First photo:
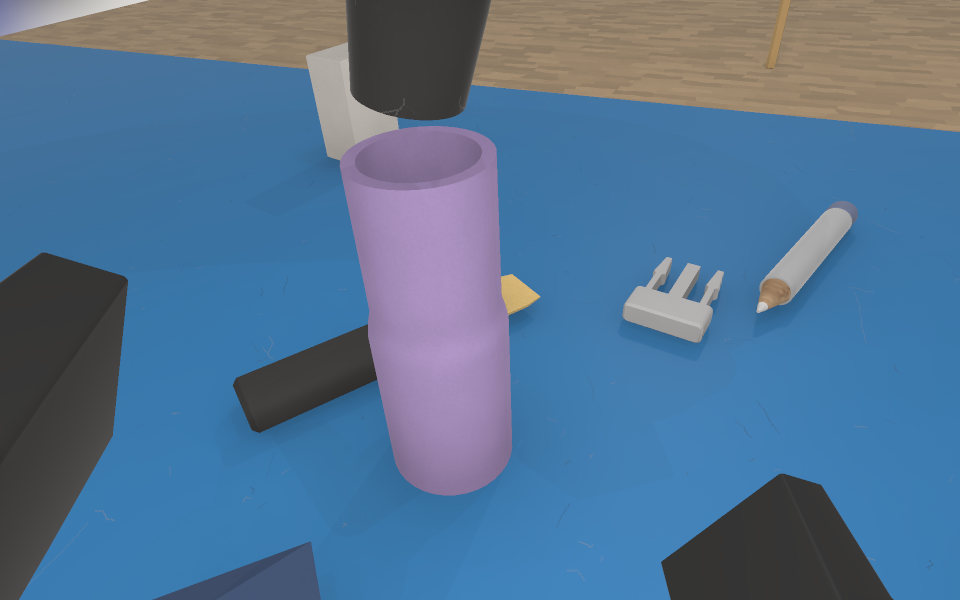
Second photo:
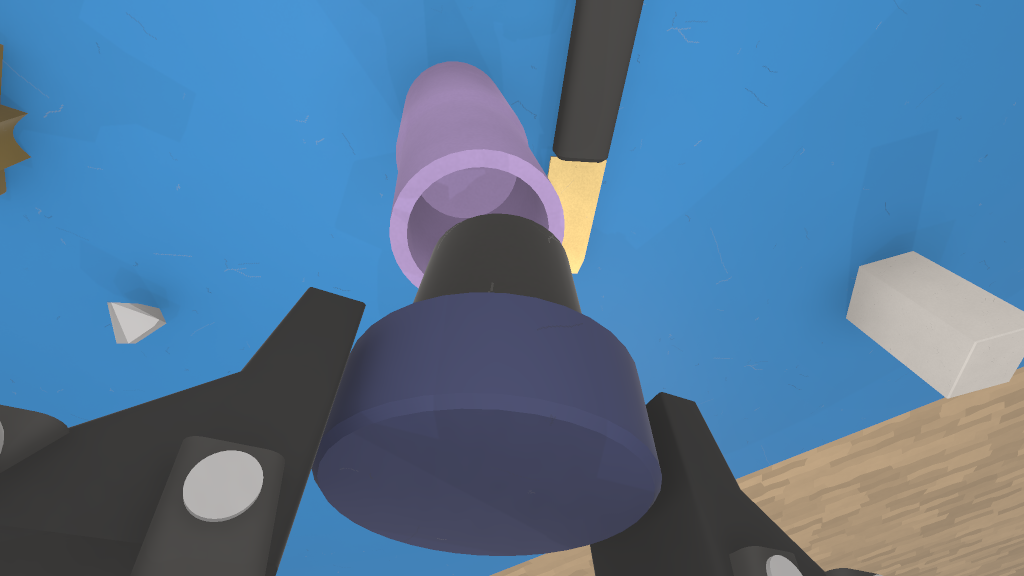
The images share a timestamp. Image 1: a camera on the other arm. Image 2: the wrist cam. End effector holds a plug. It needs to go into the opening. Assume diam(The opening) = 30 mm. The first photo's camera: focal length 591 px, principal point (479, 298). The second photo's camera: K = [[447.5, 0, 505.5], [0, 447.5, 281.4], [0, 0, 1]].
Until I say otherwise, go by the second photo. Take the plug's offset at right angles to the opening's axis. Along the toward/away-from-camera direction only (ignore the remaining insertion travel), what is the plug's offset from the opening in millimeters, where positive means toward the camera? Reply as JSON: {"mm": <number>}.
{"mm": -1.4}

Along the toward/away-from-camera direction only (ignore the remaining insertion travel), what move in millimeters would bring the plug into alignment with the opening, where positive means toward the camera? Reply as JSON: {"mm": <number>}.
{"mm": 1.4}

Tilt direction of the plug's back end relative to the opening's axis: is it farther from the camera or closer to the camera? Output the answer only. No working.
Farther

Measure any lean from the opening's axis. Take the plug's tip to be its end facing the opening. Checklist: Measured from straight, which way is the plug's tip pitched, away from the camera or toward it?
The tip is pitched 7° toward the camera.

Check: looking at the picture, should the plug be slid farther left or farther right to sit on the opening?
Farther left

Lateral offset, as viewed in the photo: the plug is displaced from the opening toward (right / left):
Right

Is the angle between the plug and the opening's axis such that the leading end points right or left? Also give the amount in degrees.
Right, 11°

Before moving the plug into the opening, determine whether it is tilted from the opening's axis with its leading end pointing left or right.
Right
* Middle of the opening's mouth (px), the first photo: (418, 154)
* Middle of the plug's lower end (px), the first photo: (409, 95)
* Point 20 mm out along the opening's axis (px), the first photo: (408, 67)
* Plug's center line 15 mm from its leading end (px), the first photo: (415, 25)
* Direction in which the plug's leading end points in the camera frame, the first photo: [-0.17, 0.76, 0.63]
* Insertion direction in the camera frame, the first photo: [0.05, 0.80, 0.60]
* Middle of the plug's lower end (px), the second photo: (499, 272)
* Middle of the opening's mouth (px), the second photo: (479, 236)
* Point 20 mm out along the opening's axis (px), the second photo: (490, 289)
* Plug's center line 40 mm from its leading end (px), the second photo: (486, 484)
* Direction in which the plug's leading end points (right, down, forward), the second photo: [0.03, -0.67, 0.75]
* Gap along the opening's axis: 13.1 mm
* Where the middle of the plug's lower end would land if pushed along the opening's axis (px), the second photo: (491, 239)
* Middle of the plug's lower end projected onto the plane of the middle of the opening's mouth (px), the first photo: (415, 150)

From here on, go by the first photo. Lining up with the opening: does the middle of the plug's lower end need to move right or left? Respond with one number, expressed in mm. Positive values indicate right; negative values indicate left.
0.5

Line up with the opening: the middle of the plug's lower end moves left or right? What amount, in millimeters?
Right, 0.5 mm
